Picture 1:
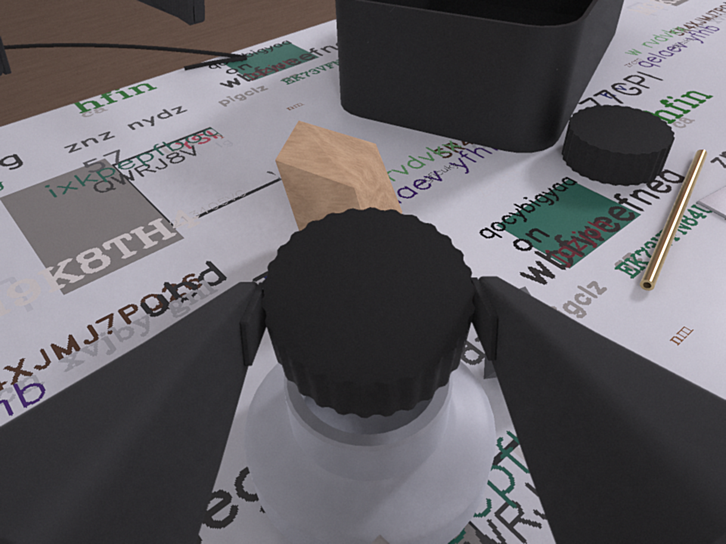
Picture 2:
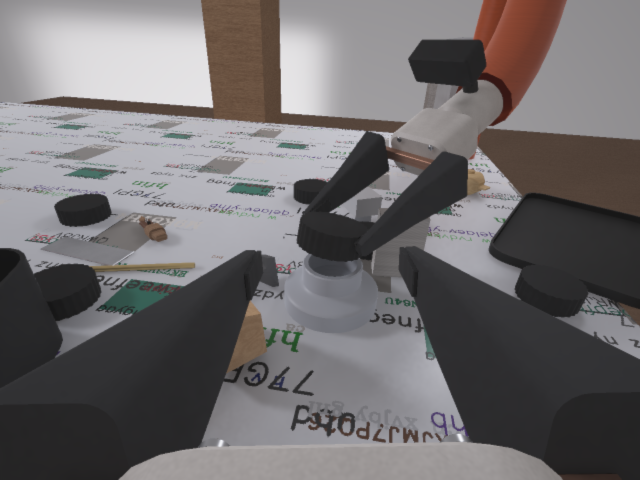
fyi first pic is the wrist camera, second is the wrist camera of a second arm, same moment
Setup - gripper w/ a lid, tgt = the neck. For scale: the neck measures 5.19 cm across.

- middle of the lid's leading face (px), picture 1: x=369, y=325
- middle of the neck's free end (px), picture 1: x=367, y=373
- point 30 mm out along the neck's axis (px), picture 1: x=366, y=305
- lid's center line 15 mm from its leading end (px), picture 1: x=368, y=297
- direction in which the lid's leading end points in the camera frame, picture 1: [0.02, 0.58, 0.81]
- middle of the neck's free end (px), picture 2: x=332, y=262
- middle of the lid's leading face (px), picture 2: x=329, y=246
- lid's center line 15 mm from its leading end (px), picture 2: x=333, y=229
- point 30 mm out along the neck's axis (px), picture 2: x=334, y=231
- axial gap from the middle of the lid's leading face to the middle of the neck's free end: 17.3 mm
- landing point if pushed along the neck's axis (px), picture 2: x=328, y=263
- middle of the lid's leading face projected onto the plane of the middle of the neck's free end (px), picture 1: x=369, y=362

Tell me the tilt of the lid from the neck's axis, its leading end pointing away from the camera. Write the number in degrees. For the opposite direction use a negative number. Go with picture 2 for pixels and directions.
-8

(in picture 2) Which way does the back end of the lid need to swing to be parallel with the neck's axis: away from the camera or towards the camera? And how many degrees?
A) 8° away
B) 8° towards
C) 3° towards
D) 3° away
B

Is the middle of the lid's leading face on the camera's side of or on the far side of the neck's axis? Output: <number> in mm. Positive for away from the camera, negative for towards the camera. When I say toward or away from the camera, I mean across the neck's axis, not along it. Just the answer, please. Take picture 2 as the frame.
-2.3

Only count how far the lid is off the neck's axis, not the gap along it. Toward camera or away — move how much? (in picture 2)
2.3 mm away from the camera.

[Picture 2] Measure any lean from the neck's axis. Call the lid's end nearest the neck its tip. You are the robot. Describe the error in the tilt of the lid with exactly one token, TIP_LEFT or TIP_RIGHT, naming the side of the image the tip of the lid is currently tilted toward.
TIP_LEFT

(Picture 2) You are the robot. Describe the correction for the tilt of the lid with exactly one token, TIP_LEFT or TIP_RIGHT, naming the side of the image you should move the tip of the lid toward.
TIP_RIGHT

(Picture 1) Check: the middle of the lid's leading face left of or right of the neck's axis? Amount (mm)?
0.7 mm right

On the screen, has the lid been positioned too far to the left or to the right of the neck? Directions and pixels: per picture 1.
It has been positioned too far to the right.
